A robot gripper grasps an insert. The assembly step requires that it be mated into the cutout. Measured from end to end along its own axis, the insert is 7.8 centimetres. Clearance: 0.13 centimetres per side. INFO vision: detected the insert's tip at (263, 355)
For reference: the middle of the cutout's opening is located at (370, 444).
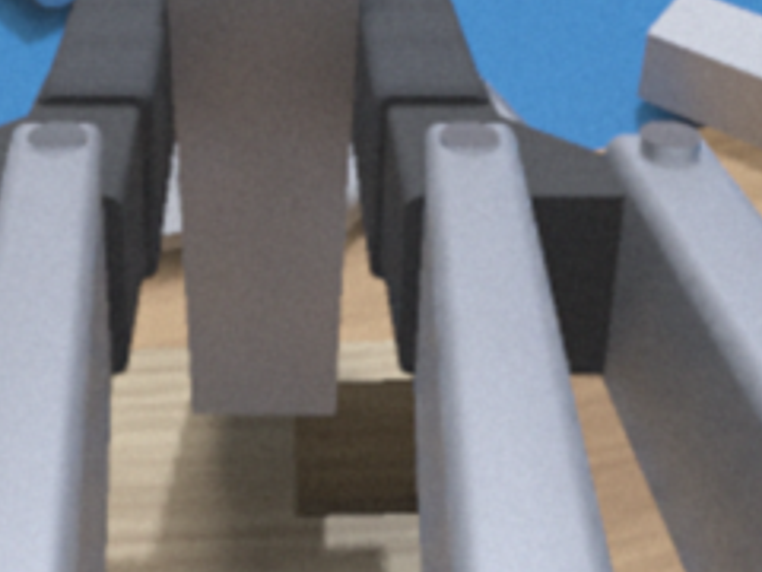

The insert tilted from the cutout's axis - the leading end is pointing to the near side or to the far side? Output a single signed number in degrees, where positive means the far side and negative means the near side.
-0.1
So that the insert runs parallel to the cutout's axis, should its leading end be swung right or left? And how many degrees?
3.0 degrees right
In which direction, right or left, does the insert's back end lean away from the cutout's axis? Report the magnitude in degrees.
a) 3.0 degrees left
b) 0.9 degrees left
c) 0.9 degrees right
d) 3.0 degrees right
d
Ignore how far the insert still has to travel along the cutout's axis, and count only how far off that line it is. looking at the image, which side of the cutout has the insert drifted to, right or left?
left
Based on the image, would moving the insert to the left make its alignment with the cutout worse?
Yes
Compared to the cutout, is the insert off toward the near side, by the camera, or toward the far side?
Toward the far side, 6.5 mm.
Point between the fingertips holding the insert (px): (263, 12)
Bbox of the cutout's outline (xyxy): [291, 377, 456, 518]
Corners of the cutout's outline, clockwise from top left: (291, 381), (440, 377), (456, 513), (294, 518)
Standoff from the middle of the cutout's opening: 12.0 mm
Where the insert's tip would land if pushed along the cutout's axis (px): (268, 407)
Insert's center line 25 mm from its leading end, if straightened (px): (252, 229)
